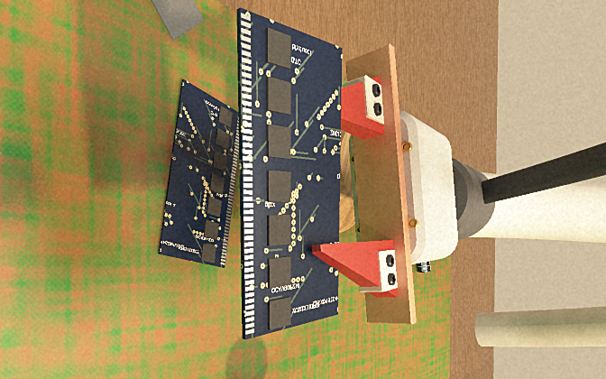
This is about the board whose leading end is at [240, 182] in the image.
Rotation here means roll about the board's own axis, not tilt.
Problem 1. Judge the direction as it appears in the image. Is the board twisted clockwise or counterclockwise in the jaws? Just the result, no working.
clockwise

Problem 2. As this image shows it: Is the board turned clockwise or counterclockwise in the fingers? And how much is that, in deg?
clockwise, 8°

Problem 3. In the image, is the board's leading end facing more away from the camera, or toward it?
toward

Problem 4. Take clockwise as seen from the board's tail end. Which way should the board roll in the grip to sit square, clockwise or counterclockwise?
clockwise
